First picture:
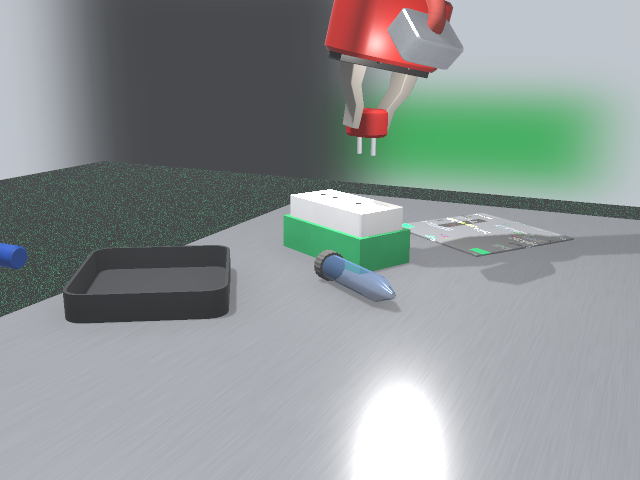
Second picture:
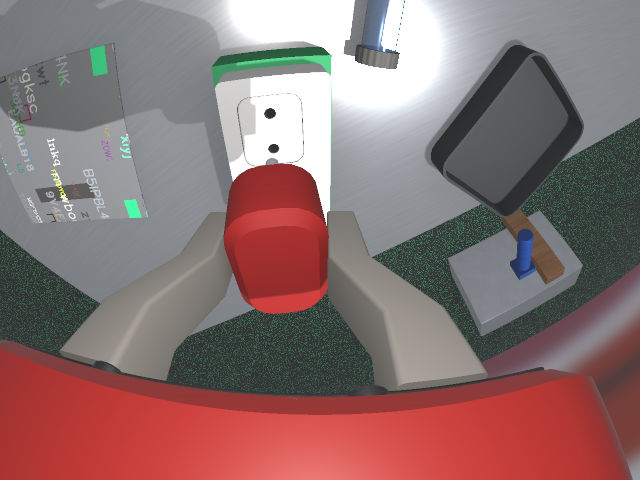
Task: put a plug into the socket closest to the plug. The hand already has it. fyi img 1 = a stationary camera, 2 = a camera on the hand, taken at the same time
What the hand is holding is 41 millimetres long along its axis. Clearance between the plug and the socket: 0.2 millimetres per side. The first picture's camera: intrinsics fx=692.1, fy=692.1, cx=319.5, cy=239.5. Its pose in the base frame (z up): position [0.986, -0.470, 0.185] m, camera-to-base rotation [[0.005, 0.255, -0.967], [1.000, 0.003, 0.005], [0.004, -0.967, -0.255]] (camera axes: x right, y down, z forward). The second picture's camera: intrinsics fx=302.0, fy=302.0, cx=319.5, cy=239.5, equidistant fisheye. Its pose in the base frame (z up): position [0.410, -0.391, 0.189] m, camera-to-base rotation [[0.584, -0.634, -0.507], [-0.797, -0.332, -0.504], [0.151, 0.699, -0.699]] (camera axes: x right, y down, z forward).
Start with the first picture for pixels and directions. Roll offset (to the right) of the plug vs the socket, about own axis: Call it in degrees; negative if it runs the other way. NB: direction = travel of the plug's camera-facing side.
0

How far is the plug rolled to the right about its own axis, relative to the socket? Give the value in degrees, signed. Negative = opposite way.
0
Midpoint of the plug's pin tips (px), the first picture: (366, 154)
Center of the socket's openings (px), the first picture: (365, 205)
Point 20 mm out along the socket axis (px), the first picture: (365, 183)
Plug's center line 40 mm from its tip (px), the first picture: (366, 109)
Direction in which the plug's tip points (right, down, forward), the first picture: [0.00, 0.97, 0.25]
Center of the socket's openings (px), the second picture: (271, 131)
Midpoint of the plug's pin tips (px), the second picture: (274, 185)
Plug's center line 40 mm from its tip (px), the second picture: (281, 274)
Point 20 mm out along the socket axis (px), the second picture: (272, 150)
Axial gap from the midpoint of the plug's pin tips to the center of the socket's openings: 46.8 mm
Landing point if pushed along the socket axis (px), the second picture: (271, 131)
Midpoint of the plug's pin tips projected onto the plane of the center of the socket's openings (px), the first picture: (365, 205)

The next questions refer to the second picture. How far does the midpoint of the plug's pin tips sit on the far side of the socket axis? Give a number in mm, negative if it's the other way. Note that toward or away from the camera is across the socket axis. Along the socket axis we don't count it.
0.1
